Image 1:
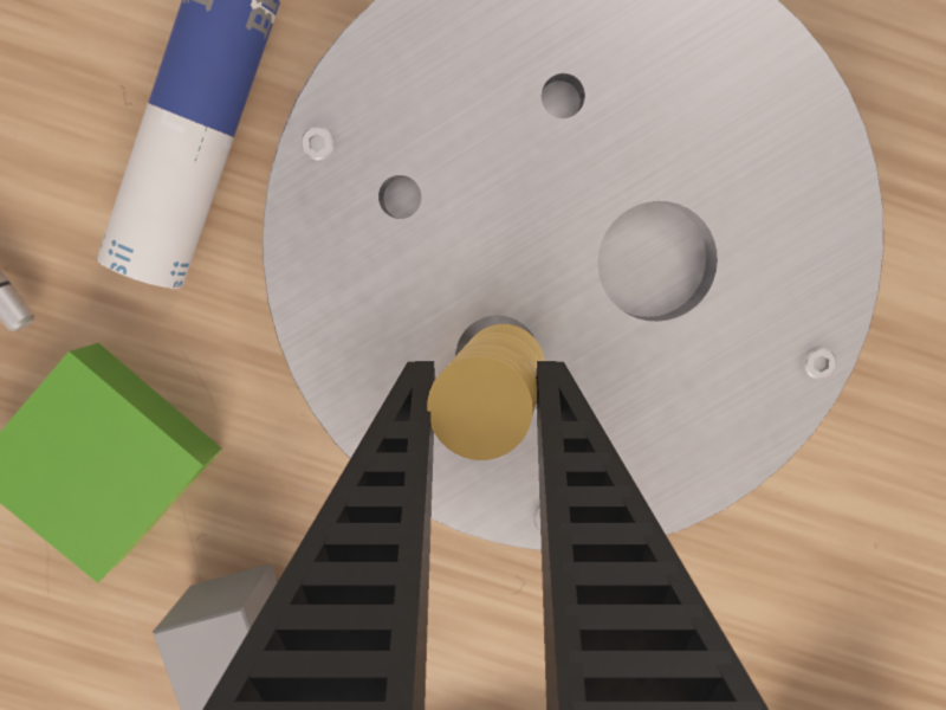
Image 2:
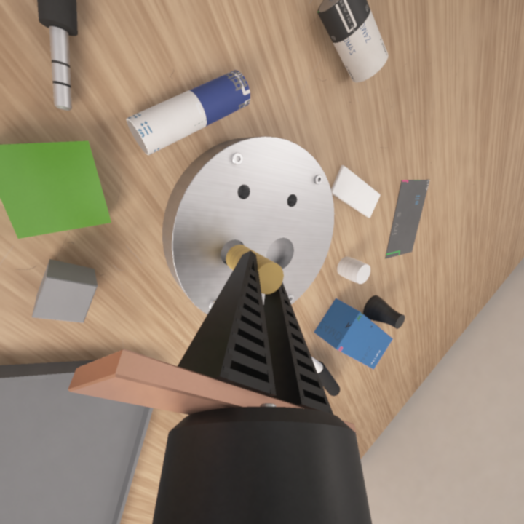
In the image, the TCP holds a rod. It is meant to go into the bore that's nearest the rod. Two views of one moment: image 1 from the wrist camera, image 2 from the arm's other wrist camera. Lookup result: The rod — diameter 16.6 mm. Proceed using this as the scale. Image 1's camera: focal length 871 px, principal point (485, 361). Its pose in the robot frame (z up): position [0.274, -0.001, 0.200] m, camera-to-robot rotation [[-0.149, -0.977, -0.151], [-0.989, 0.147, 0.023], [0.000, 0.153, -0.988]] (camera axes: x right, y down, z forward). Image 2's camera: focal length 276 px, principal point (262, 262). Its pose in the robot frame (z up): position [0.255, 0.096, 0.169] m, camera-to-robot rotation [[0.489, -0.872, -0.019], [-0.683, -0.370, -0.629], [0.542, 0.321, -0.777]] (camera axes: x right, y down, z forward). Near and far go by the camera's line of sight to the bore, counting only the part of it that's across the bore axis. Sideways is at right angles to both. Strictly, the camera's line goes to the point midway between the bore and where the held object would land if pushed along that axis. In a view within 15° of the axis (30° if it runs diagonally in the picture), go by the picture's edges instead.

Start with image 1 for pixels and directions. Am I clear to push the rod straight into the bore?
Not yet. Tilt the rod's back end 7 degrees to the right, pivoting on its tip. Move the rod 1 mm to the left and 1 mm toward the top of the picture. Then guide it straight in.
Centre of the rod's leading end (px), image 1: (503, 365)
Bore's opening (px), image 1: (497, 357)
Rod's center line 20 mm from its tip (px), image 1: (493, 384)
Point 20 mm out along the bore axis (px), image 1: (498, 373)
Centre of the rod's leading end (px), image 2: (238, 257)
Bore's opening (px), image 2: (233, 252)
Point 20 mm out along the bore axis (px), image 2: (249, 263)
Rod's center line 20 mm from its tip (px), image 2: (252, 267)
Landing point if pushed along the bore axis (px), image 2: (234, 254)
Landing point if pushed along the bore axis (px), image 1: (503, 360)
